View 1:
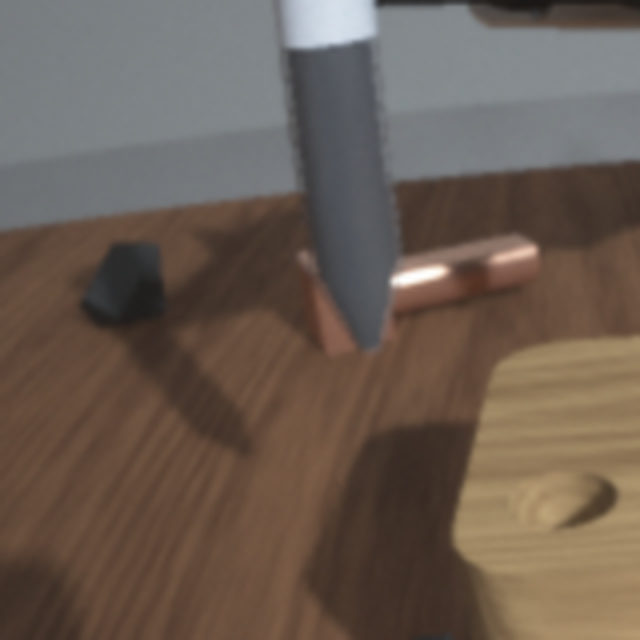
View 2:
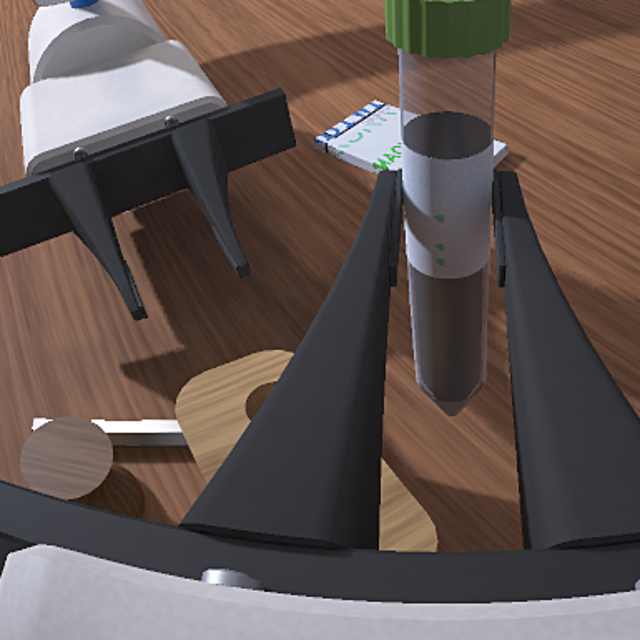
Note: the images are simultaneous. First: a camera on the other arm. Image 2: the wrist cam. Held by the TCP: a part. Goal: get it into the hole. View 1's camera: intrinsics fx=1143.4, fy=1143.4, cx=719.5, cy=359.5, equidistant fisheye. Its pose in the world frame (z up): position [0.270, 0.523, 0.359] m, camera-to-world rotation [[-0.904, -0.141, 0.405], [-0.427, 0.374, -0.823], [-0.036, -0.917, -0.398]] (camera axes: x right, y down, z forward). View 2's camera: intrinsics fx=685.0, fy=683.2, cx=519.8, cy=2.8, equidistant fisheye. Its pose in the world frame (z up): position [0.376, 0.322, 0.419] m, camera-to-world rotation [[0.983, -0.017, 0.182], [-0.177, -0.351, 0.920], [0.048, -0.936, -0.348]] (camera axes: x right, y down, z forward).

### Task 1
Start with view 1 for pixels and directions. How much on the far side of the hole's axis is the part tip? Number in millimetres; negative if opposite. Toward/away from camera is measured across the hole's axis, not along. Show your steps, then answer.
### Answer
View 1: tip at (370, 350), hole at (561, 499)
View 2: tip at (451, 410), hole at (275, 405)
Let g be the gap along the axis, d the offset away from view 1's camera, and s the offset to the right in view 1
s ≈ -23.2 mm
In view 1 it looks 24.9 mm out along the axis: 0.87 g + 0.5 d + 0.05 s = 24.9
In view 2 it looks -11.2 mm out along the axis: 0.61 g - 0.73 d - 0.3 s = -11.2
Solving: g = 10.6 mm, d = 33.7 mm
Final answer: +33.7

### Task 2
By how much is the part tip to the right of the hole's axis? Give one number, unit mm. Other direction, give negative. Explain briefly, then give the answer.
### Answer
Tip at (370, 350), hole at (561, 499)
Gap along the axis ≈ 10.7 mm
Pushed straight in, it lands at (381, 414)
Its miss has a component of 165.1 px to the left
Scale that way ≈ 7.1 px/mm
Offset = 165.1 / 7.1 = 23.3 mm
Final answer: -23.3

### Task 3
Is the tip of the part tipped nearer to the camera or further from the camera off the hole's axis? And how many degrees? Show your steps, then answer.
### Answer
If it were straight, the part would be seen about 69° from end-on
It's seen about 69° from end-on
Its top leans 69 - 69 = 0°
Final answer: 0°
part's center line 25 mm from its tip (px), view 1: (345, 187)
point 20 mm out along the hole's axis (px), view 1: (546, 355)
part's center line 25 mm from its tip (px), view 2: (449, 334)
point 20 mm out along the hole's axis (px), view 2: (259, 350)
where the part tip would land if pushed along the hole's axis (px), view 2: (452, 436)
